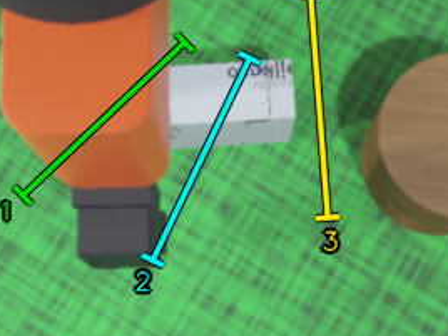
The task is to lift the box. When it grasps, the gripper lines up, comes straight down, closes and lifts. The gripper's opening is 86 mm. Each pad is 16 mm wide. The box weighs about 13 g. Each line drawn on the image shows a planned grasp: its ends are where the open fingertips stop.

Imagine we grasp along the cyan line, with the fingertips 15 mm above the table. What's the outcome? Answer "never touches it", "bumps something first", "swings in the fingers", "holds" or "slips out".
holds
